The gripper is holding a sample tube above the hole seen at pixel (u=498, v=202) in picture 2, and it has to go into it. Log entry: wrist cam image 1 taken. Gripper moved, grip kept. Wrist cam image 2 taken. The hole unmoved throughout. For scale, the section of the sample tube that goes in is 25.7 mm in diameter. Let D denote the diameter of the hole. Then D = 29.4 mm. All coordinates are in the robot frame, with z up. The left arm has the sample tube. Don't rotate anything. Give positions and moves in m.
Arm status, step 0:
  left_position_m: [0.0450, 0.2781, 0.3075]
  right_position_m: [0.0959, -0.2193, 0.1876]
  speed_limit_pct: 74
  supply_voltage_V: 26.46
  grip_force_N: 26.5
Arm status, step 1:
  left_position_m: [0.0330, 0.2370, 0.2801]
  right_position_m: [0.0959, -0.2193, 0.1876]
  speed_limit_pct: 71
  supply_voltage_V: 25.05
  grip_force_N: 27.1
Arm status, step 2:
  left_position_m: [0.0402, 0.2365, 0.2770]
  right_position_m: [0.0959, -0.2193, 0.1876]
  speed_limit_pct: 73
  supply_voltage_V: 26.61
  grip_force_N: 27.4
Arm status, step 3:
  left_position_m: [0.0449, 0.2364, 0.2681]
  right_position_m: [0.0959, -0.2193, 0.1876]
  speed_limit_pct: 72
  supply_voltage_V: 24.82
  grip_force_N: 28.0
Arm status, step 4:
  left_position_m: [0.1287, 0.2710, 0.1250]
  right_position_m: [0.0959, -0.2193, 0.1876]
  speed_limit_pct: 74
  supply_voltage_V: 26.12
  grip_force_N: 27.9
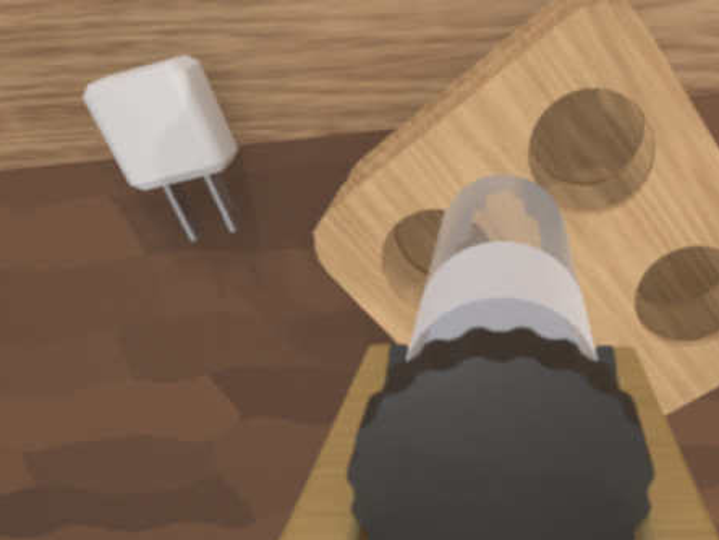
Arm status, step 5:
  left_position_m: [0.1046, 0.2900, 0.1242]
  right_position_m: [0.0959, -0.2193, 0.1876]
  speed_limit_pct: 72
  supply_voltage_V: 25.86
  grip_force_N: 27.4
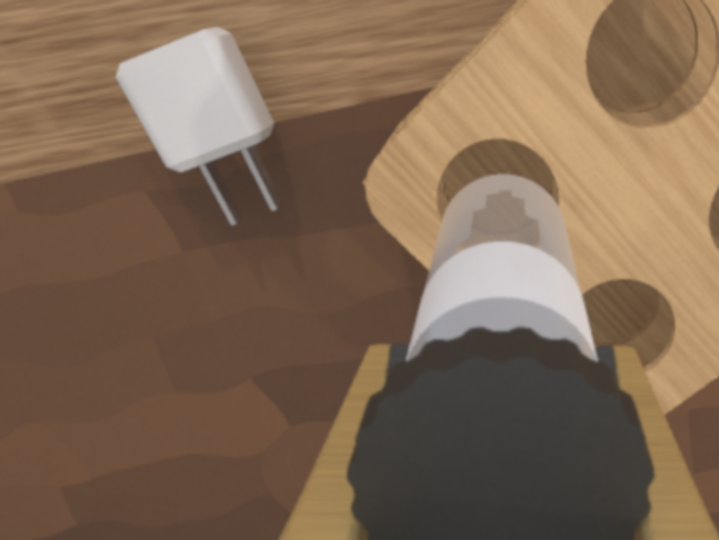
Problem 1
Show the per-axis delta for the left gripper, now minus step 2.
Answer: [0.0644, 0.0535, -0.1528]

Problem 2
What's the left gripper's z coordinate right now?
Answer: 0.1242

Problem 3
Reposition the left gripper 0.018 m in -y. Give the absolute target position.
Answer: [0.1046, 0.2720, 0.1242]
